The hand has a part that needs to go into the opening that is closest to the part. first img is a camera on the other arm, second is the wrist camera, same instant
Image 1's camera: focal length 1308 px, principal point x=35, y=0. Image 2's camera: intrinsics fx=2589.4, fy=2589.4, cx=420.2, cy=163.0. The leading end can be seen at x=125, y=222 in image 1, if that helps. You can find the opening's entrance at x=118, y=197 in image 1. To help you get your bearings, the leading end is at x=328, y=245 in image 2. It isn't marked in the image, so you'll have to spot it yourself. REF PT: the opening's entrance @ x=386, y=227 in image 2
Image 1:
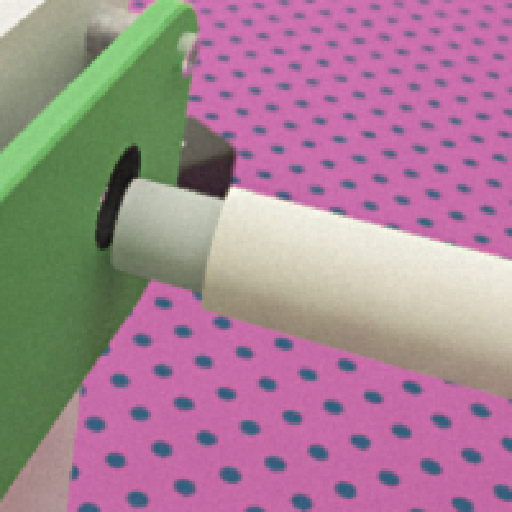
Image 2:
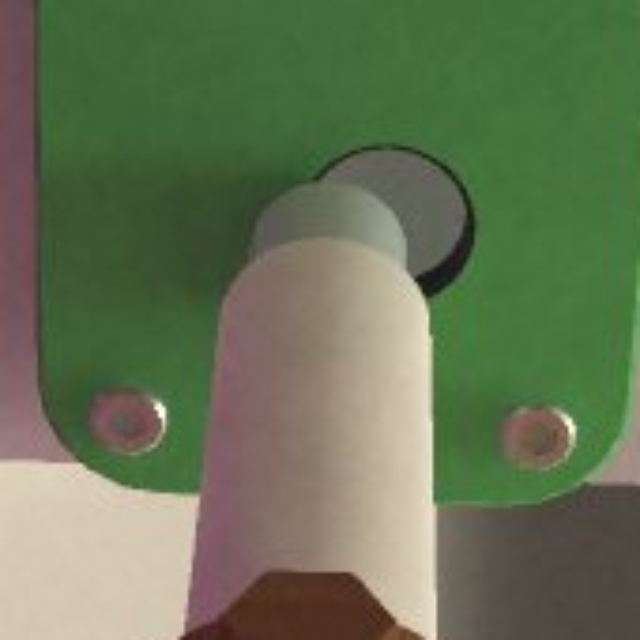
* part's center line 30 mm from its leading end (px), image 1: x=457, y=314
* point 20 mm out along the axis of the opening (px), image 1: x=332, y=272
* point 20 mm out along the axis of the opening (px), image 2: x=383, y=389
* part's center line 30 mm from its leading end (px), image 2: x=313, y=571
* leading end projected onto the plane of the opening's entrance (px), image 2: x=328, y=241
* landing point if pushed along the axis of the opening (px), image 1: x=119, y=220
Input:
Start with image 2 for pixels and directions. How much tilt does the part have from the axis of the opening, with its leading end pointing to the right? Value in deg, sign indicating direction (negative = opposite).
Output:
-0.5
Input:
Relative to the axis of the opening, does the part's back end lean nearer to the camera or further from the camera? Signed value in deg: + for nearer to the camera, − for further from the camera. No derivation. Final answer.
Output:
-6.2
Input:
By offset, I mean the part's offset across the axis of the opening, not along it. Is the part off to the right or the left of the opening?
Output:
It's off to the left.
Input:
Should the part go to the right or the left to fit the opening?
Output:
It should go to the right.
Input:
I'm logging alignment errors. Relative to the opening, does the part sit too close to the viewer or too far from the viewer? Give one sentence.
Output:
It sits too far from the viewer.
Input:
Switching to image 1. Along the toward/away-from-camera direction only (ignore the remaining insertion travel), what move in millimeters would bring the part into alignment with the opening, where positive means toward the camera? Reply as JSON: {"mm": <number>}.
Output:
{"mm": 3}
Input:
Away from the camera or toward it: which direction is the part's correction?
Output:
Toward the camera.
